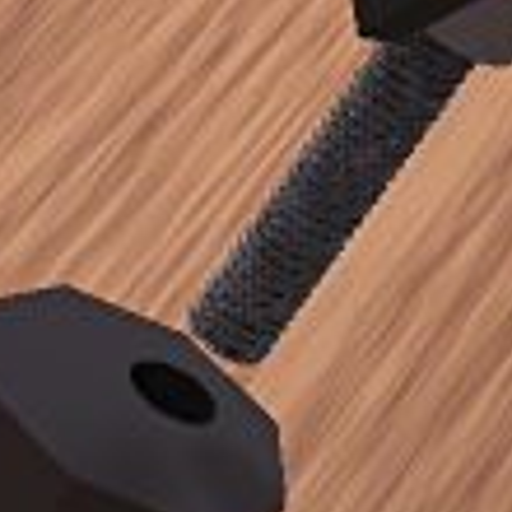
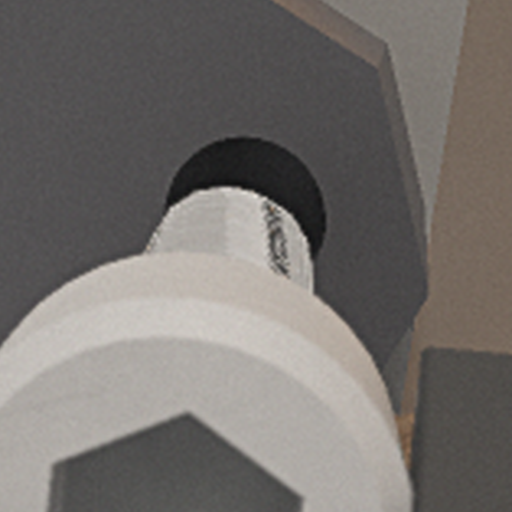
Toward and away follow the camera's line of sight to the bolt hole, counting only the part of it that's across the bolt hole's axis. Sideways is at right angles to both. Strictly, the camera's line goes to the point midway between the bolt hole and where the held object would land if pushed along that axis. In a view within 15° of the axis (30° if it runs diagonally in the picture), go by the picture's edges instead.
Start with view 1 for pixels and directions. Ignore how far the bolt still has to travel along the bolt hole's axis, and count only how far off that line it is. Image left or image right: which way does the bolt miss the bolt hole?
Image right
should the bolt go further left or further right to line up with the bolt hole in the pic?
further left
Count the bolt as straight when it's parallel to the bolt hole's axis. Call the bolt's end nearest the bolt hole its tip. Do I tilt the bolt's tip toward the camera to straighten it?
No.
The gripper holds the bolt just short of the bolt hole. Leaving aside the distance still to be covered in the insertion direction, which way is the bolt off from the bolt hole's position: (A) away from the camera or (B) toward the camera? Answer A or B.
B
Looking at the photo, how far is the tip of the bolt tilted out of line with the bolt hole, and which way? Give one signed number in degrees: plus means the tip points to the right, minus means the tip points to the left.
-3°
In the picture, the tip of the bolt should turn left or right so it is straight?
right
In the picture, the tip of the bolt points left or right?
left
